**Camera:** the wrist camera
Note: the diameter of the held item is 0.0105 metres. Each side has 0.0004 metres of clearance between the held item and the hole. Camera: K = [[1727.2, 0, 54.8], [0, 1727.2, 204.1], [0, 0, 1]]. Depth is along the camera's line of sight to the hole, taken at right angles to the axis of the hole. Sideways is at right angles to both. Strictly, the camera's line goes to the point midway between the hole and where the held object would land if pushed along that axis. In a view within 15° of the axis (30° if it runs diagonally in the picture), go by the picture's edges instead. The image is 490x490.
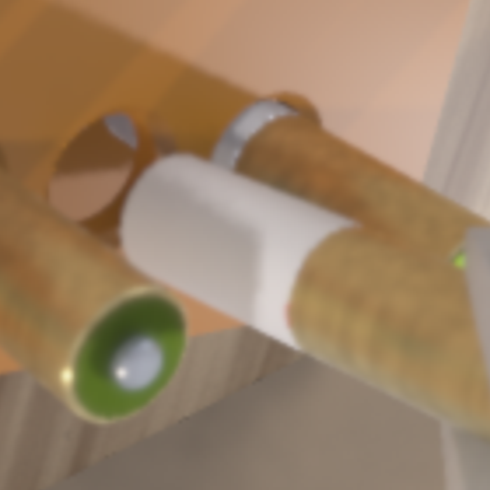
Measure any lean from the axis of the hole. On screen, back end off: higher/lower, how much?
Higher, 7°

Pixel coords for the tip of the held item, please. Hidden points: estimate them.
(166, 213)

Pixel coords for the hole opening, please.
(112, 182)

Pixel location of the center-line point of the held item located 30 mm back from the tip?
(445, 339)

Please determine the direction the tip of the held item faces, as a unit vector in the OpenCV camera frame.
[-0.61, -0.29, 0.73]

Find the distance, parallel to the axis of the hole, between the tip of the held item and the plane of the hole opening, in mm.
4.5 mm

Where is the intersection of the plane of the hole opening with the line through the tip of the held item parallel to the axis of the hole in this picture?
(134, 192)

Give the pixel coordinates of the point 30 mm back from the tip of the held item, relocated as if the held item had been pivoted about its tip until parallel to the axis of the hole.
(424, 387)

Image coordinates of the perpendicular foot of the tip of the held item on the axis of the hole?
(144, 204)

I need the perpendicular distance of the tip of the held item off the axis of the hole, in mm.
2.9 mm
